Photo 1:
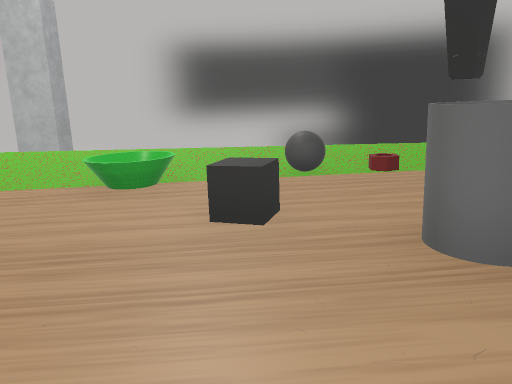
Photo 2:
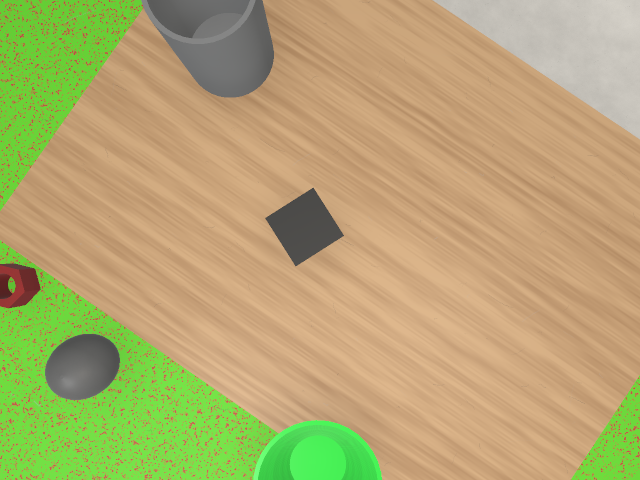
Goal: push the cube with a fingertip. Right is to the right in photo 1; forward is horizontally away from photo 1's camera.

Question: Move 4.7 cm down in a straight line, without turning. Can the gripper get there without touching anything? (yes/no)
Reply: yes
